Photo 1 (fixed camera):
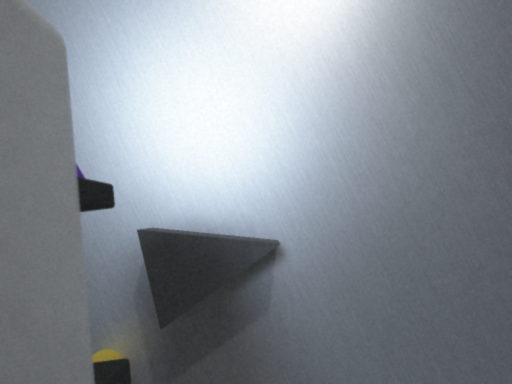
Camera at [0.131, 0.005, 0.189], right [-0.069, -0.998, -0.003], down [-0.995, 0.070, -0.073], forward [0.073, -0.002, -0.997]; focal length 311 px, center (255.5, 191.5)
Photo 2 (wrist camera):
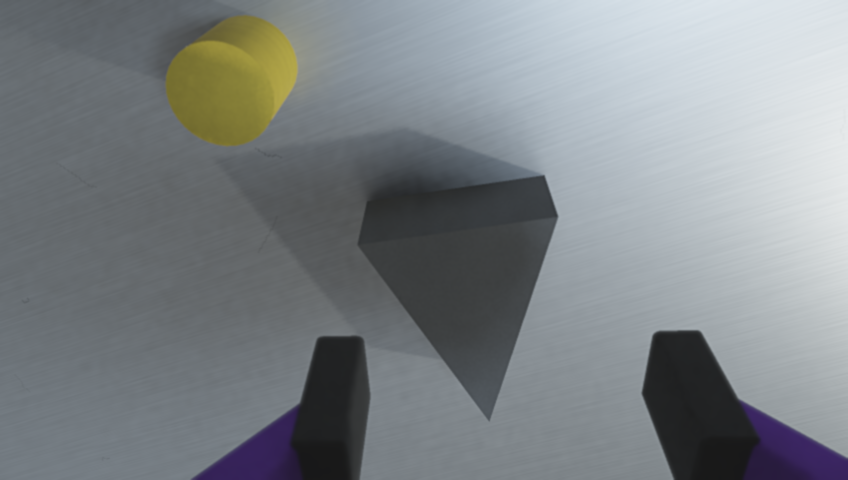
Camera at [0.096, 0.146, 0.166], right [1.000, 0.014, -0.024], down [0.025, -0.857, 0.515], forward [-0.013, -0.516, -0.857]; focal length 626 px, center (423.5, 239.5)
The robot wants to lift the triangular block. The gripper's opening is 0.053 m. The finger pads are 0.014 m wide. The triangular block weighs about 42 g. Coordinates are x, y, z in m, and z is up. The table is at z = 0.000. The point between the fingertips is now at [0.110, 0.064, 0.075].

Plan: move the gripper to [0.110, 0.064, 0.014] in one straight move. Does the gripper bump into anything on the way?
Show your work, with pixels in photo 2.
Path of the gripper's tip: [505, 365] to [486, 213]
Height above the table: 0.075 m to 0.014 m
After 0.051 m, a finger hits the triangular block at [357, 244].
Answer: Yes
